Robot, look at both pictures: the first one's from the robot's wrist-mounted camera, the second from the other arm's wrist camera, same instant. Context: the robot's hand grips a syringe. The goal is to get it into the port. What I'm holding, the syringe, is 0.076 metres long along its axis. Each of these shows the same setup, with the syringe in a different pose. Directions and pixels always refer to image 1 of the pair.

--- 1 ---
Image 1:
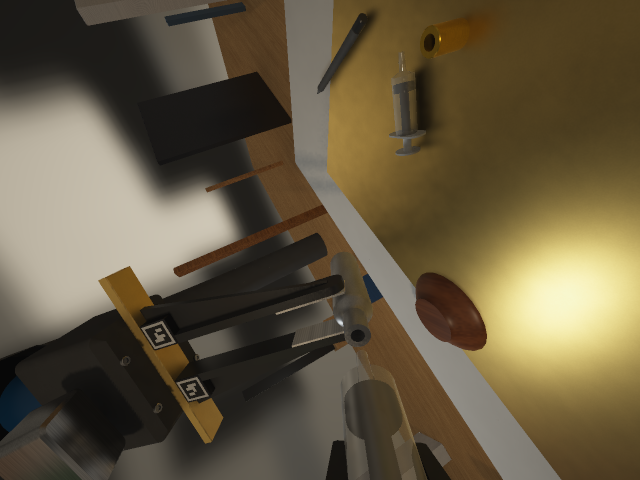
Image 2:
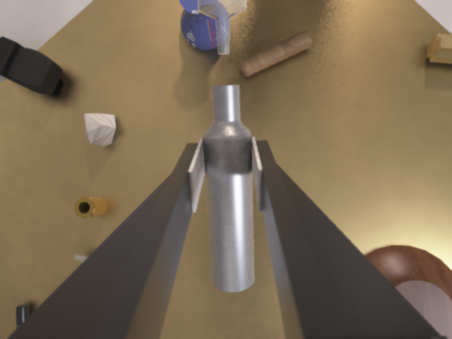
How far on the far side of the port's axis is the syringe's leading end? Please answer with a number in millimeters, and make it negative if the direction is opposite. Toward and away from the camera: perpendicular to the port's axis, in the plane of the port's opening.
0.0
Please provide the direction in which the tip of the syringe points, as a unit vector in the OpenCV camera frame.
[0.02, -0.26, 0.97]

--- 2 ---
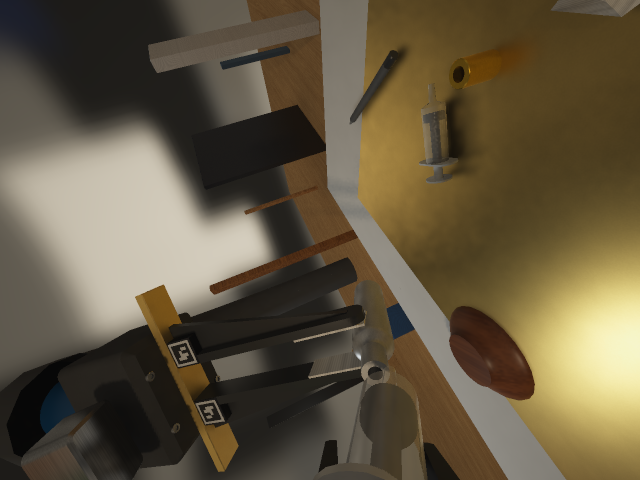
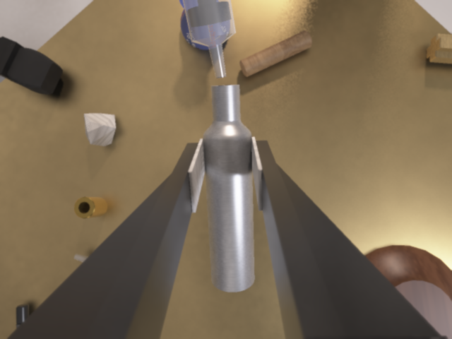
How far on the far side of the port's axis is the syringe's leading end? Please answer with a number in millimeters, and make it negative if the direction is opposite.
-3.1
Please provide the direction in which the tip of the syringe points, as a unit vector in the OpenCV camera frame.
[0.28, -0.06, 0.96]
